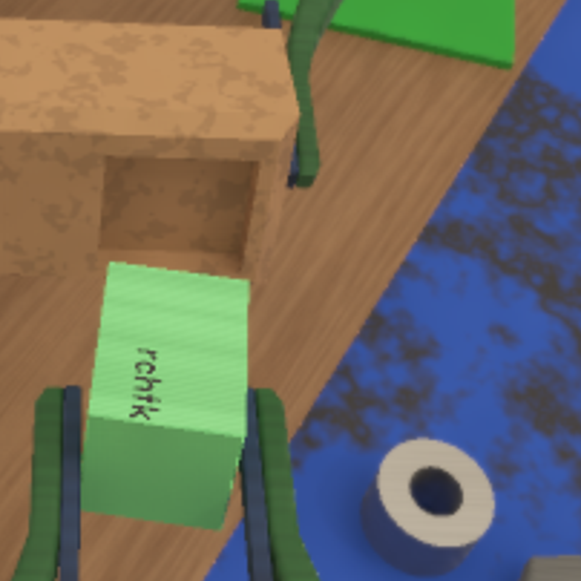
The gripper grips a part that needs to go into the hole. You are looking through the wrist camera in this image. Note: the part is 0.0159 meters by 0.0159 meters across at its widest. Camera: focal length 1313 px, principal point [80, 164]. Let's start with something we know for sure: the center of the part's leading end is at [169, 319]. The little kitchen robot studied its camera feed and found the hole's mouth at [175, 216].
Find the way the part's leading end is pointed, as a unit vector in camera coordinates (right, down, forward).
[0.11, -0.61, 0.78]
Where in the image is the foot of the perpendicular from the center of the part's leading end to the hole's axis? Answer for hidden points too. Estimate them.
[188, 347]
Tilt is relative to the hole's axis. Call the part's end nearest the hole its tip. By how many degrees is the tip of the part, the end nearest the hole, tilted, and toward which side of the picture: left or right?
7° to the right
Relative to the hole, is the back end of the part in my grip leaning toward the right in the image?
No
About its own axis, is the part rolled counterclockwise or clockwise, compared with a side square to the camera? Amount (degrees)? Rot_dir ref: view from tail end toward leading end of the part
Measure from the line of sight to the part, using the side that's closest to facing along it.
clockwise, 4°
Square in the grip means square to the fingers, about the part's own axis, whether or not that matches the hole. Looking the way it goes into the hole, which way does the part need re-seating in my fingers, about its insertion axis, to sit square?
Counterclockwise
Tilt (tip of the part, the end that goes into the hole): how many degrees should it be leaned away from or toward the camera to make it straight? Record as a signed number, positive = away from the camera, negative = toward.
-2°
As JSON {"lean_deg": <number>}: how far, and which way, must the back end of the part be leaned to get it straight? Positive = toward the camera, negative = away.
{"lean_deg": -2}
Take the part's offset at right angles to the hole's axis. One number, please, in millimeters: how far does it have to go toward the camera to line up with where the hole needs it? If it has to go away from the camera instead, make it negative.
-5.2 mm
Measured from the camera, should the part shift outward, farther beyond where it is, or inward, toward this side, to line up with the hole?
Outward
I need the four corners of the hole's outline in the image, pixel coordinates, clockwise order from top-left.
[105, 155], [261, 161], [241, 273], [96, 268]
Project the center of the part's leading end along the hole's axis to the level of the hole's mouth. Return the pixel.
[159, 188]
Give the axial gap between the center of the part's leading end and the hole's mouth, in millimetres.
23.6 mm
